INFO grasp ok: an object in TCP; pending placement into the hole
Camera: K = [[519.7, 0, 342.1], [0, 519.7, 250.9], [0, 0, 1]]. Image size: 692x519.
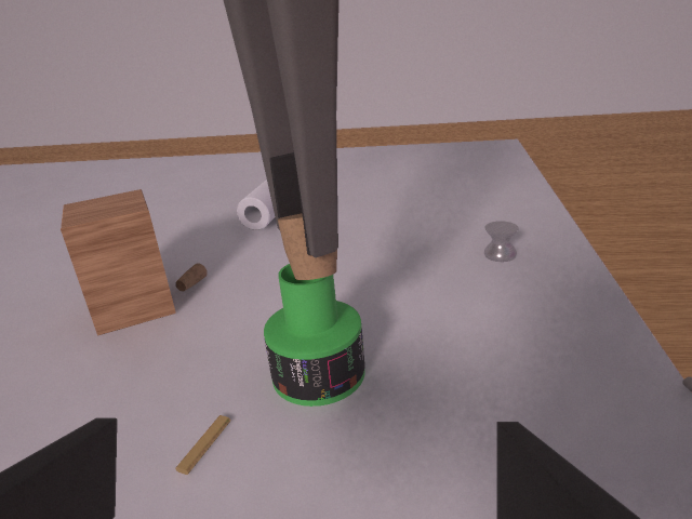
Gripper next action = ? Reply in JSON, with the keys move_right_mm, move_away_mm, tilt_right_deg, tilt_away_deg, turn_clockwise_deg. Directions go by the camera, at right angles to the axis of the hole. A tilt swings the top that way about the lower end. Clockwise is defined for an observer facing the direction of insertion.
{"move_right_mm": -4.9, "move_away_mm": 23.3, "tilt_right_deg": 2, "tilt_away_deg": -17, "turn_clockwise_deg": 0}
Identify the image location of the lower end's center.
(316, 274)
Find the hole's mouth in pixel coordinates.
(305, 271)
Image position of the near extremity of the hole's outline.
(306, 283)
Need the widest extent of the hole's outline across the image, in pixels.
49 px
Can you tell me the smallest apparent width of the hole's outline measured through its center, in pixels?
23 px
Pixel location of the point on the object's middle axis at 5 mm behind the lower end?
(314, 264)
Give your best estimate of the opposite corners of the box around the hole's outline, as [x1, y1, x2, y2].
[281, 260, 329, 283]
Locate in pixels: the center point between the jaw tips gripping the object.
(306, 240)
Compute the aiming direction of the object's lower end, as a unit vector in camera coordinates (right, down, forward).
[0.16, 0.98, 0.16]
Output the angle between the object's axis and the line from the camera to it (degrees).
79.0°
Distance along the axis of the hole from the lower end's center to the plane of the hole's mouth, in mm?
9.9 mm
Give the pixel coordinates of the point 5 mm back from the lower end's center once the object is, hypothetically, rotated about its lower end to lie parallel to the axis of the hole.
(314, 265)
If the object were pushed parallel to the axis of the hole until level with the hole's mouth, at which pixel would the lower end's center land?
(318, 292)
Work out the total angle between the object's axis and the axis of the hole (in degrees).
17.2°
